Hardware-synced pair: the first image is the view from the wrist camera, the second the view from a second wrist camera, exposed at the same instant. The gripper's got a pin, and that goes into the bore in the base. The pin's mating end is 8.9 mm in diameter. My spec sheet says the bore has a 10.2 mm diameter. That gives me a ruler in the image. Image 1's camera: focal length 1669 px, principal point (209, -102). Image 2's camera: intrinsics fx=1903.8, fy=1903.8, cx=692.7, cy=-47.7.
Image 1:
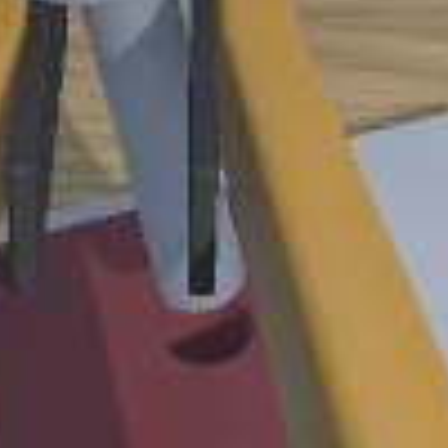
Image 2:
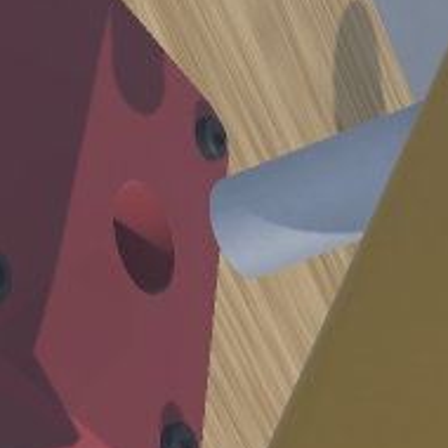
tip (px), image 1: (201, 279)
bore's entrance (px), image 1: (207, 328)
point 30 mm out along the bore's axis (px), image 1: (184, 109)
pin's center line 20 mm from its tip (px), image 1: (163, 130)
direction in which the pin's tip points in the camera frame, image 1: [0.18, 0.83, 0.52]
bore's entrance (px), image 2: (144, 237)
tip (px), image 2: (239, 228)
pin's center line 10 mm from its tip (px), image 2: (342, 189)
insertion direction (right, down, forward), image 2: [-0.95, 0.27, 0.16]
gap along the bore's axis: 9.5 mm
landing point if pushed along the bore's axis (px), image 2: (138, 255)
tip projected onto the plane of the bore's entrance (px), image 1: (208, 344)
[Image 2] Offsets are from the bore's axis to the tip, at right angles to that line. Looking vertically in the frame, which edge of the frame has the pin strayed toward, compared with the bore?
The bottom edge
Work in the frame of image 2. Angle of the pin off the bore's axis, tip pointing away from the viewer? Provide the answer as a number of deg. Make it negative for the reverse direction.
4
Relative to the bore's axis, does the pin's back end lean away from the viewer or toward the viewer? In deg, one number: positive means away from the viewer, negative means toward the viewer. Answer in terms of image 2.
-4
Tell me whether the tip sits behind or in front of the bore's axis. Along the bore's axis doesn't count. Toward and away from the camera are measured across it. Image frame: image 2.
in front
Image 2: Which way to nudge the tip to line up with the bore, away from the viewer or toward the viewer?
away
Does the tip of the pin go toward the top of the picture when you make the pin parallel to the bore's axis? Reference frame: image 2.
yes
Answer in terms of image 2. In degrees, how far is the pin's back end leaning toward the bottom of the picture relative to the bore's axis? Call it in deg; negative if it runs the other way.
-5
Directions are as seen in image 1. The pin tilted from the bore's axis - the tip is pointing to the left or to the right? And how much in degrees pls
6° right
